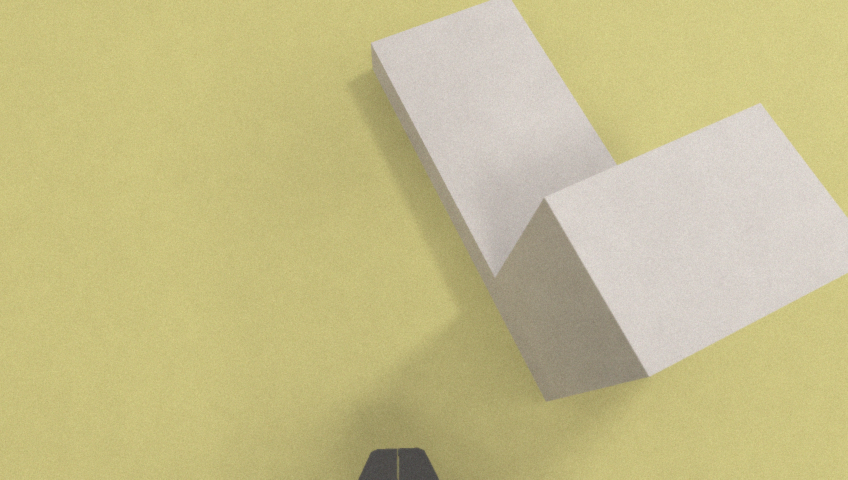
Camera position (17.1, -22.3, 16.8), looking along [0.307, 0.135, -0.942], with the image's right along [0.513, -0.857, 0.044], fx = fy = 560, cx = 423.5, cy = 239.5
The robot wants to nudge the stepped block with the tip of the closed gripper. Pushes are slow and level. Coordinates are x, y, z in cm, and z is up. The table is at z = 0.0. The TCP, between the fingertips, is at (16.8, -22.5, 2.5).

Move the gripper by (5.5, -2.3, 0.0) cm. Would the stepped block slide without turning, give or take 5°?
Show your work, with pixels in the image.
The push goes from (397, 454) to (580, 310).
In the image, it goes mostly right.
The center of mass is at (582, 222).
The push's line passes below the center of mass.
Pushing right, below the center of mass, turns it counterclockwise.
Answer: No.

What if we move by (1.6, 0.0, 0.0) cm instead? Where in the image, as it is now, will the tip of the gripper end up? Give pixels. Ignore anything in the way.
(432, 393)
